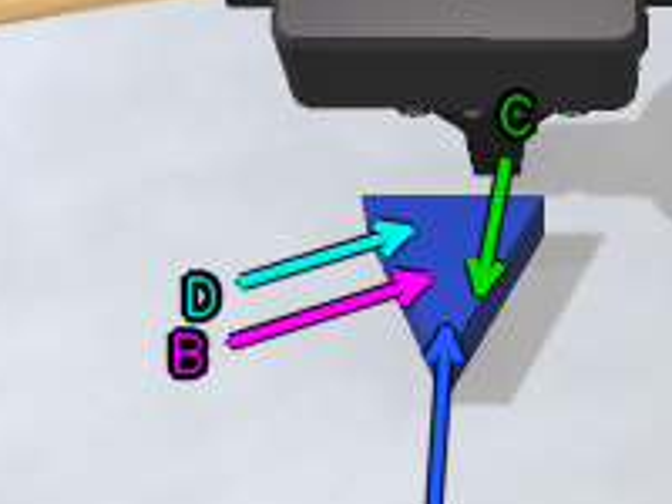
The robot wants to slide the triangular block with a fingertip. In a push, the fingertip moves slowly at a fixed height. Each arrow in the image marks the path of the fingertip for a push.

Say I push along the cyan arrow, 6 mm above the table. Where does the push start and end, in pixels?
From [243, 281] to [407, 230]

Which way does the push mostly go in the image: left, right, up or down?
right

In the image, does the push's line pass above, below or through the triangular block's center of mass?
Above it

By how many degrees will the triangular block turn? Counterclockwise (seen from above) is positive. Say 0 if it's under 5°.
-30
